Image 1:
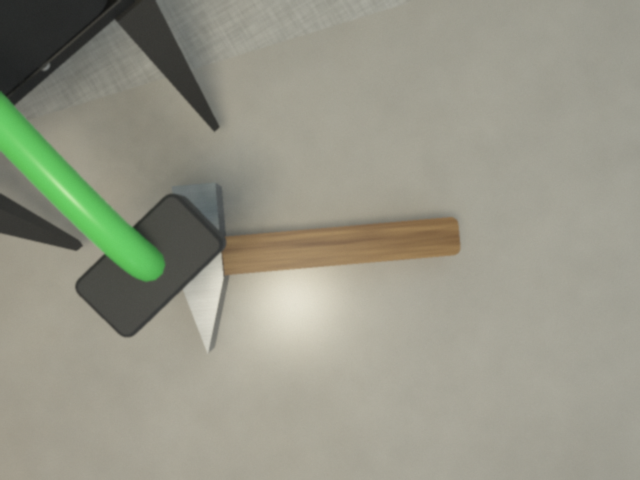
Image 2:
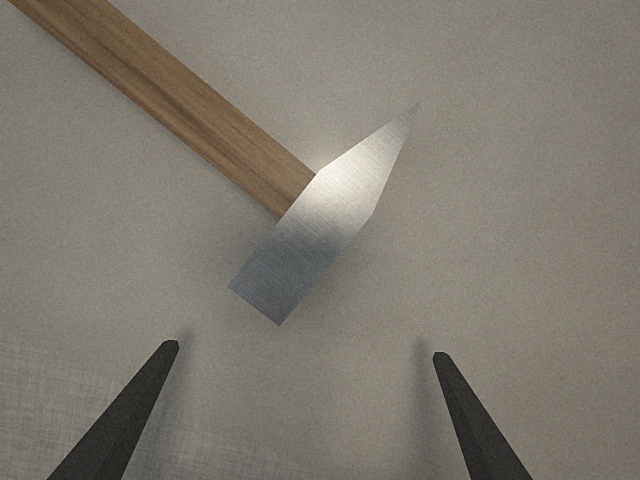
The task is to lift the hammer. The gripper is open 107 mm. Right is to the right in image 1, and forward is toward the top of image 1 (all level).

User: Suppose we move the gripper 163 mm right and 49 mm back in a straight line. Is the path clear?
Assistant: No
